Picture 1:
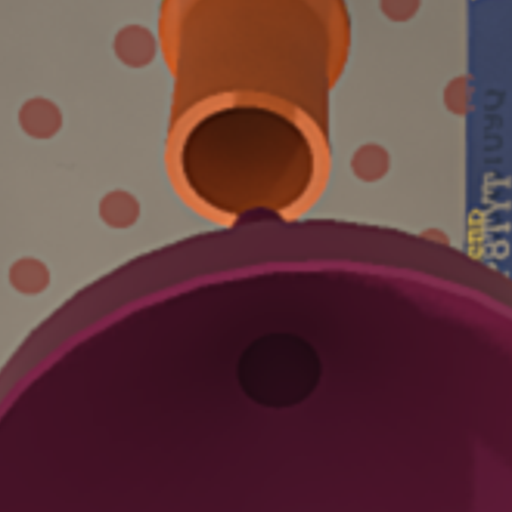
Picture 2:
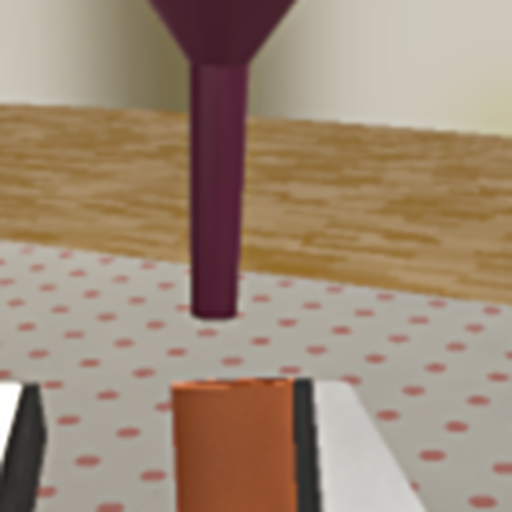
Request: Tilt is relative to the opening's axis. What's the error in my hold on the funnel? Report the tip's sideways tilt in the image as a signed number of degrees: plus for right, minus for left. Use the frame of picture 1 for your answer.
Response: -3°
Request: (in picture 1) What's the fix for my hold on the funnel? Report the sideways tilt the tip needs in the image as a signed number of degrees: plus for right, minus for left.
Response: 3°
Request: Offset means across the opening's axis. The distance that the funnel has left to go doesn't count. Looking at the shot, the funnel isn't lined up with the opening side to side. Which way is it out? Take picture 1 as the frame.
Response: Right
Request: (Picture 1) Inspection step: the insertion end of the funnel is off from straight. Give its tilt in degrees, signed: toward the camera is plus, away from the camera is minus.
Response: -18°
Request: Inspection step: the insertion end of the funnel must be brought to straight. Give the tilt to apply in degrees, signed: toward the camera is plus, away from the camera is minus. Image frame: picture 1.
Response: 18°
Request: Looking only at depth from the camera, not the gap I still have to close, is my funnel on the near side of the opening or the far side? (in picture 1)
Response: It's on the far side.
